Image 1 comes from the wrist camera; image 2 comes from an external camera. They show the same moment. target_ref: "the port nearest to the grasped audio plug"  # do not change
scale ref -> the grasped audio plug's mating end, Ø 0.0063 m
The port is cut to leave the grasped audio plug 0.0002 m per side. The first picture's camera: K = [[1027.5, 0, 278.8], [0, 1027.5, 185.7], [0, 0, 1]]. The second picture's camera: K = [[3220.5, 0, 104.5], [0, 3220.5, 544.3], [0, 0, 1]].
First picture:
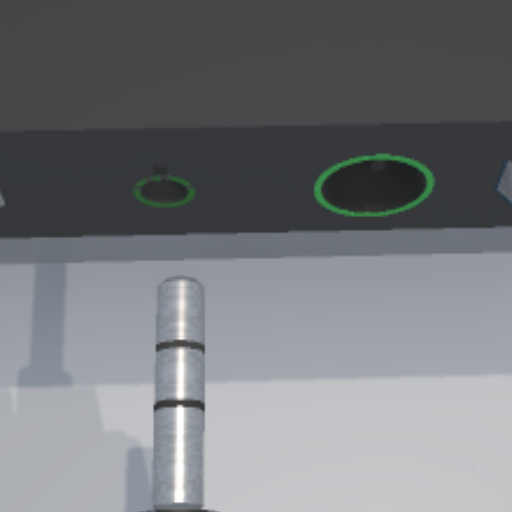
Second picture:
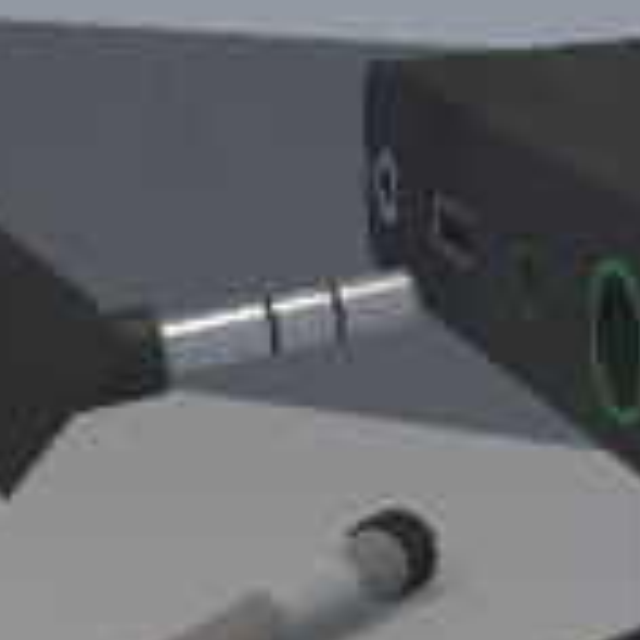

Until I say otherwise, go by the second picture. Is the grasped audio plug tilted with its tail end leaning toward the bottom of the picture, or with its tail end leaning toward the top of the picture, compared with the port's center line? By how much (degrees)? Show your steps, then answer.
Tip at (414, 294)
30 mm back along its center line: (155, 349)
If it were straight, that would be at (153, 320)
The difference has a component of 28.6 px toward the bottom of the picture
At about 9.03 px/mm, that's 28.6 / 9.03 = 3.2 mm
Its tail end leans asin(3.2 / 30) = 6° that way, so its tip points toward the top of the picture
Answer: 6° down
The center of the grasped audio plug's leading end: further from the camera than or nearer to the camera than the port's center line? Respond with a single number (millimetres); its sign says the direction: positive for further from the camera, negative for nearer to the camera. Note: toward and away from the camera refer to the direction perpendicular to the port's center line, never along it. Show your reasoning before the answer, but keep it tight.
The second picture: tip at (414, 294), port at (529, 282)
The first picture: tip at (181, 281), port at (164, 191)
Let g be the gap along the axis, d the offset away from the second picture's camera, and s the offset downward in the second picture
s ≈ 0.0 mm
In the second picture it looks 12.9 mm out along the axis: 0.95 g + 0.3 d = 12.9
In the first picture it looks 2.6 mm across the axis (right is positive): -0.94 d + 0.33 s = 2.6
Solving: g = 14.5 mm, d = -2.8 mm
Answer: -2.8
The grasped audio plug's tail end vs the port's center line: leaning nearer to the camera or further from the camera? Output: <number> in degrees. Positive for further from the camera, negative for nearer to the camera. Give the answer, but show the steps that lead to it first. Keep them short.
If it were straight, the grasped audio plug would be seen about 75° from end-on
It's seen about 76° from end-on
Its tail end leans 76 - 75 = 1° further from the camera, so its tip points nearer to the camera
Answer: 1
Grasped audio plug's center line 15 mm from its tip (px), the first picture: (179, 392)
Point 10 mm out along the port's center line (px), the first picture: (162, 254)
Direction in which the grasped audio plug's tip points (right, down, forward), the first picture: [-0.03, -0.91, 0.41]
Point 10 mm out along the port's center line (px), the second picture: (445, 291)
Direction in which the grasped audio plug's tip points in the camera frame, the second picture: [0.97, -0.21, 0.13]
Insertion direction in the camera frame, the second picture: [0.98, -0.11, 0.16]
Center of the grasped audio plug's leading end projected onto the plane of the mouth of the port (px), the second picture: (536, 282)
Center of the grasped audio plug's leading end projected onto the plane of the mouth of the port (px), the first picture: (182, 189)
